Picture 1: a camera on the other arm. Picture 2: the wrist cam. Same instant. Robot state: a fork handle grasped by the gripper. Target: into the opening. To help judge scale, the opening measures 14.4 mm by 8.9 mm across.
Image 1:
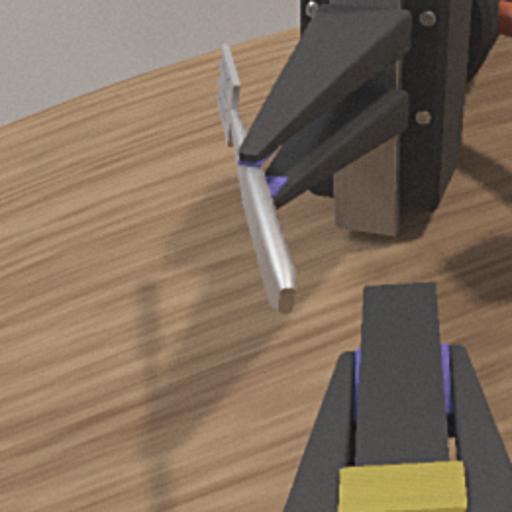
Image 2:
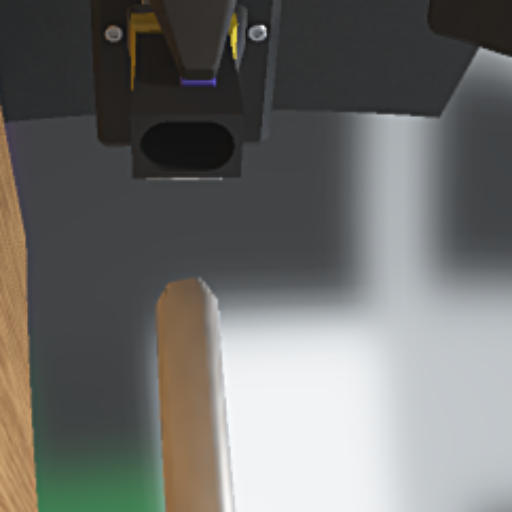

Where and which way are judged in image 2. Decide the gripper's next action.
Tilt the fork handle's rear end 18° to the near side, pivoting on its leading end. Twist it 15° clockwise, as seen from its rear end. Shift the fork handle 20.6 mm to the near side. Then guide it straight in.

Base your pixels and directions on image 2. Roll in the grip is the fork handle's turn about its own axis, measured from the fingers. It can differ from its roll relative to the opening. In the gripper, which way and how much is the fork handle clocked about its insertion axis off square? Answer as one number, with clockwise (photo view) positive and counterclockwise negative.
-10°
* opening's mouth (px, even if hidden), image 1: [403, 324]
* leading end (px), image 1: [286, 300]
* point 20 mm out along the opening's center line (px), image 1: [402, 254]
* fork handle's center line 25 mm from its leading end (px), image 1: [264, 227]
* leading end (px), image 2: [184, 284]
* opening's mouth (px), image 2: [187, 146]
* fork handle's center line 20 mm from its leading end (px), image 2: [192, 396]
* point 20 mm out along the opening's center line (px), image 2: [190, 219]
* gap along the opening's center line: 8.6 mm
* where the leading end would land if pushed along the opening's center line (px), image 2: [183, 252]
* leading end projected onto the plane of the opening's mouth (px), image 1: [280, 333]
